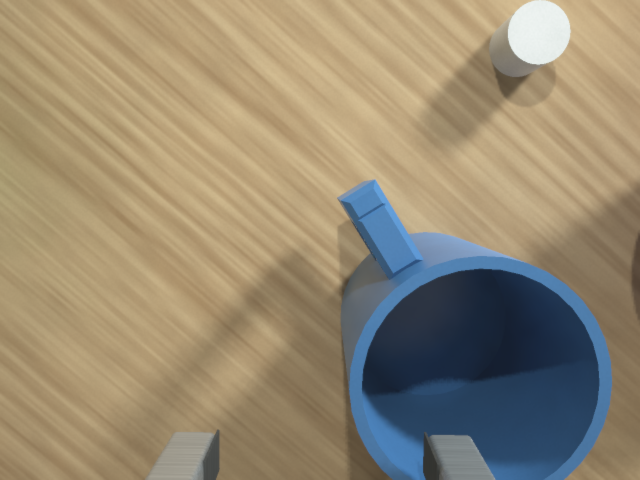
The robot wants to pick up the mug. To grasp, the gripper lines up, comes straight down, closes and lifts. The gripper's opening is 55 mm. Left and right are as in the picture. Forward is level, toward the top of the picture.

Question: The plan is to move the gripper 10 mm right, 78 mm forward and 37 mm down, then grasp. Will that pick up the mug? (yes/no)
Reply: no

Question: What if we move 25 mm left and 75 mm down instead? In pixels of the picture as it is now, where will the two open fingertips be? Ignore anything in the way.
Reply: [192, 362] and [328, 363]

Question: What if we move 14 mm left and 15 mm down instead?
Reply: [181, 425] and [366, 427]
